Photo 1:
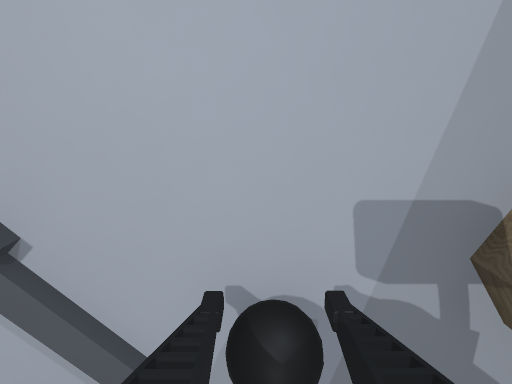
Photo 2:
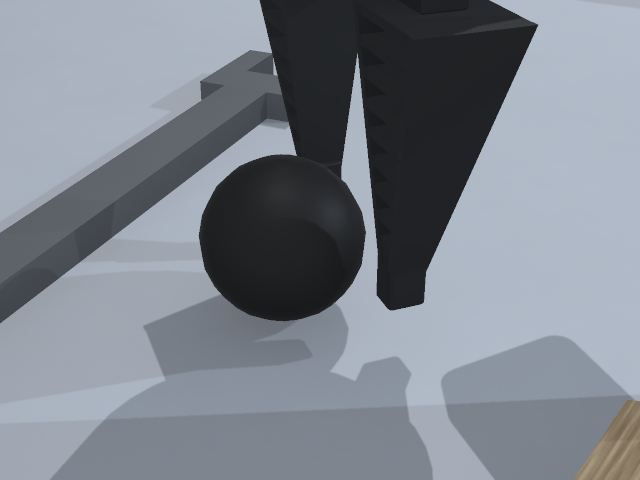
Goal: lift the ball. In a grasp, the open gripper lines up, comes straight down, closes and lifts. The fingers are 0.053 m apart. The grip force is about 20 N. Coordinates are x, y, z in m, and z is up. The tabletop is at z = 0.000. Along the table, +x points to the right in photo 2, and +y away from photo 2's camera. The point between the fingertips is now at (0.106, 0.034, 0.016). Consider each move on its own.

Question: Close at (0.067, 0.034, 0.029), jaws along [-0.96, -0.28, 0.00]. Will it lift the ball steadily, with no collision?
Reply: No.

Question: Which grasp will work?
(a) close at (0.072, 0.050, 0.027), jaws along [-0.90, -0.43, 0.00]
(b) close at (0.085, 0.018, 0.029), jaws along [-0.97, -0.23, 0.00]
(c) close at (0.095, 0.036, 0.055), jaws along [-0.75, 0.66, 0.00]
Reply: (b)

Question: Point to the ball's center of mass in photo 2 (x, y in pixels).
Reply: (282, 238)

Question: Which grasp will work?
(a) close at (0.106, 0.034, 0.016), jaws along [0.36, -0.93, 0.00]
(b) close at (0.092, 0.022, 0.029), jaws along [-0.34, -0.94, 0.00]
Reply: (b)

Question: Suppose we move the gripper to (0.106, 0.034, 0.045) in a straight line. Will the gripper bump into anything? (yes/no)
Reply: no

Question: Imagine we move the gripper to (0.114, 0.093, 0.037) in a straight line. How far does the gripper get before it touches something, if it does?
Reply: All the way
